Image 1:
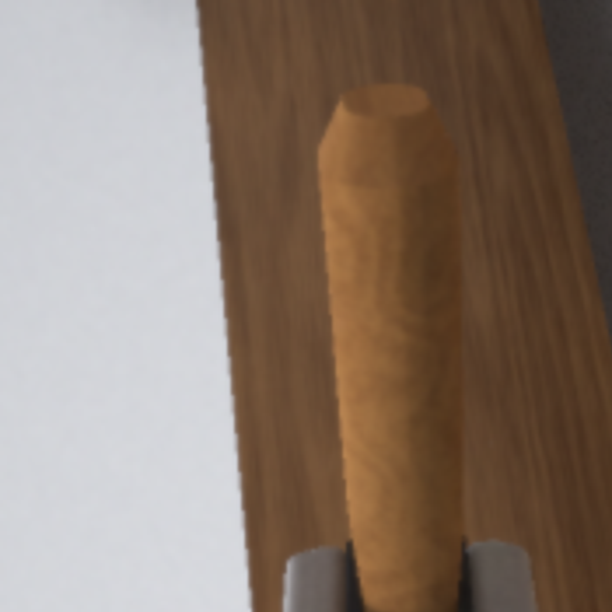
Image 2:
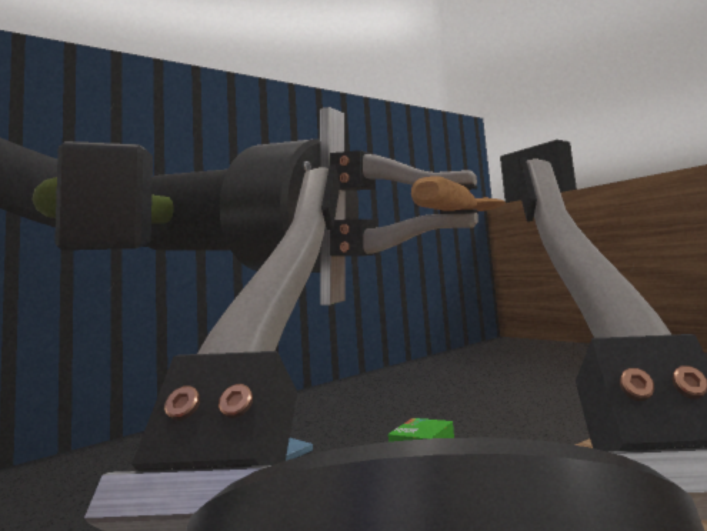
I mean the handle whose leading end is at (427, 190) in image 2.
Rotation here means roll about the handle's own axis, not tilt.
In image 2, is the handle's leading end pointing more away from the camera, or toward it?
toward

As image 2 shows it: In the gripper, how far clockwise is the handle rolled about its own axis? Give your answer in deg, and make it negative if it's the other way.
-4.9
